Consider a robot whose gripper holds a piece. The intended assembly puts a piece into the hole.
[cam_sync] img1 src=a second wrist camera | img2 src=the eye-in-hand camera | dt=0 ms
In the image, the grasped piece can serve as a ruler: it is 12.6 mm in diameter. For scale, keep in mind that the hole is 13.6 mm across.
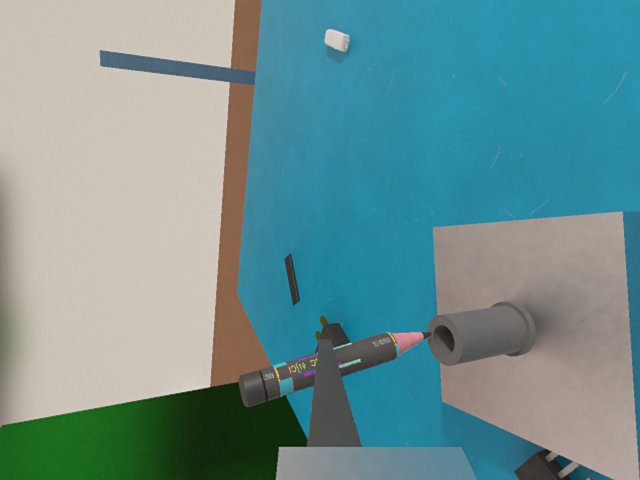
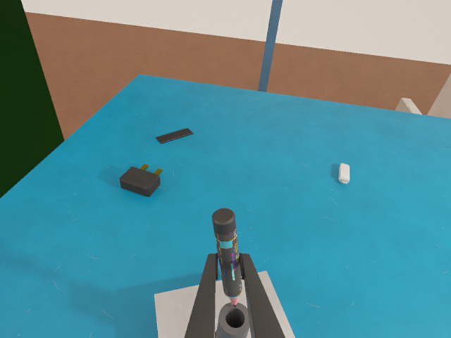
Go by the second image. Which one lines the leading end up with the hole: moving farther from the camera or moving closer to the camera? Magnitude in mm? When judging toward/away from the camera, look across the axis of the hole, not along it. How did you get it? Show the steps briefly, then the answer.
The second image: leading end at (235, 306), hole at (235, 317)
The first image: leading end at (430, 333), hole at (443, 340)
Let g be the gap along the axis, d the offset away from the second image's camera, and s the offset to the right in the second image
s ≈ -1.6 mm
In the second image it looks 6.8 mm out along the axis: 0.42 g + 0.91 d + 0.01 s = 6.8
In the first image it looks 4.8 mm out along the axis: 0.76 g + 0.45 d - 0.47 s = 4.8
Solving: g = 1.2 mm, d = 6.9 mm
Answer: closer, 6.9 mm
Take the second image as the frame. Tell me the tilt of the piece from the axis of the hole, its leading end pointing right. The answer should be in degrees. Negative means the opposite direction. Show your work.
Leading end at (235, 306)
50 mm back along its center line: (229, 262)
If it were straight, that would be at (243, 266)
The difference has a component of 14.9 px left
At about 1.67 px/mm, that's 14.9 / 1.67 = 8.9 mm
Its back end leans asin(8.9 / 50) = 10° that way, so its leading end points right
Answer: 10
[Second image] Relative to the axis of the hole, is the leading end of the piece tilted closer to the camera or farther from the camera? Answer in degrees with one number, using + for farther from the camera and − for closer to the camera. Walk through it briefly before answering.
Leading end at (235, 306)
50 mm back along its center line: (229, 262)
If it were straight, that would be at (243, 266)
The difference has a component of 1.3 px farther from the camera
At about 1.43 px/mm, that's 1.3 / 1.43 = 0.9 mm
Its back end leans asin(0.9 / 50) = 1° that way, so its leading end points closer to the camera
Answer: -1
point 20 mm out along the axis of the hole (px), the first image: (407, 346)
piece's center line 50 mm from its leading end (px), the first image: (333, 363)
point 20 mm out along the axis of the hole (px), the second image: (238, 303)
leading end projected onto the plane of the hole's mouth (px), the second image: (234, 307)
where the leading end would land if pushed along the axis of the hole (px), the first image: (432, 333)
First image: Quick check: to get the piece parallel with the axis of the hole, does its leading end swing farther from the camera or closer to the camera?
farther
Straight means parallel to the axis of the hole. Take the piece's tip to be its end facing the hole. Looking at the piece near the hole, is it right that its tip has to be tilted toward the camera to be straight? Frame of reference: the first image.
No
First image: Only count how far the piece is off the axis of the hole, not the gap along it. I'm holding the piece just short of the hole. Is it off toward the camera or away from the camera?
It's off away from the camera.
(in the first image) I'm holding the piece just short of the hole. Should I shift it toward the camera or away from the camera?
I should shift it toward the camera.
